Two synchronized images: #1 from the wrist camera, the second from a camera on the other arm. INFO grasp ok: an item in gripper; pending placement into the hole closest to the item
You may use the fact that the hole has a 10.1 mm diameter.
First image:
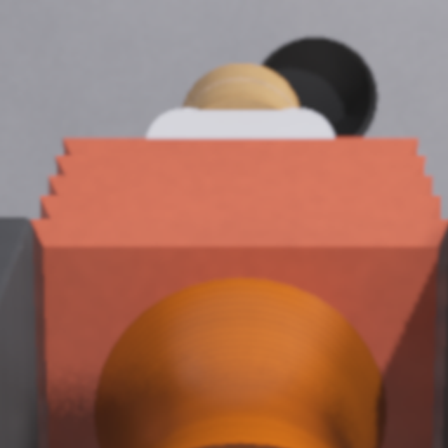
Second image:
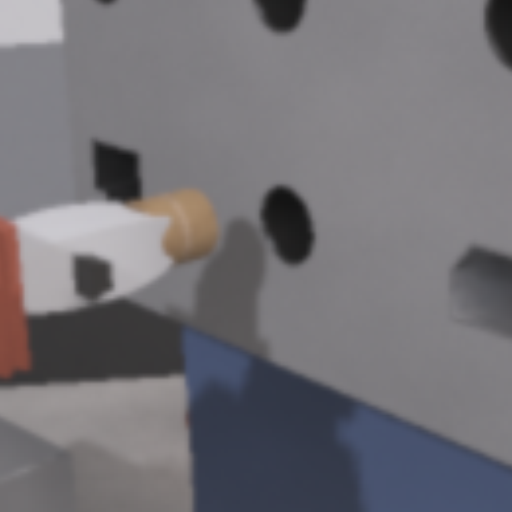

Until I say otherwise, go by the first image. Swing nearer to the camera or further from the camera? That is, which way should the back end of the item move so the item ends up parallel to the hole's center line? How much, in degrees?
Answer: 0°
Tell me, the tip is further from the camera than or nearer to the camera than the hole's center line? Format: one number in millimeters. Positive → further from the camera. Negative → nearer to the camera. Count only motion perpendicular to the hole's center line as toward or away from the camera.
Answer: -2.2
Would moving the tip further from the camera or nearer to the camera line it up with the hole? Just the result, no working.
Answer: Further
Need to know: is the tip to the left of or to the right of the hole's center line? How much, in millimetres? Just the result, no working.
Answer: Left, 6.3 mm
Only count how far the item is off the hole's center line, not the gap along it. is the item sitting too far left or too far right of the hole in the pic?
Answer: too far left
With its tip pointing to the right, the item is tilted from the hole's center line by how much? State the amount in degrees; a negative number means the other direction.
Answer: 1
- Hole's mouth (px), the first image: (314, 98)
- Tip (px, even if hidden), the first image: (240, 119)
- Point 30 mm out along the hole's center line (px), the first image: (345, 232)
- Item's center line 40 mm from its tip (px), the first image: (240, 358)
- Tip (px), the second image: (197, 222)
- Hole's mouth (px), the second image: (286, 225)
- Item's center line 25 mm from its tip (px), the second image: (35, 265)
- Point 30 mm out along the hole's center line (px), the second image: (100, 279)
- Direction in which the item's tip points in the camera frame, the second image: [0.81, -0.20, 0.55]
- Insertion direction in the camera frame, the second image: [0.80, -0.21, 0.57]
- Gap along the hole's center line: 10.0 mm
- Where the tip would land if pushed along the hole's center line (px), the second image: (255, 206)
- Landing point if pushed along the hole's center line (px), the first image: (238, 84)
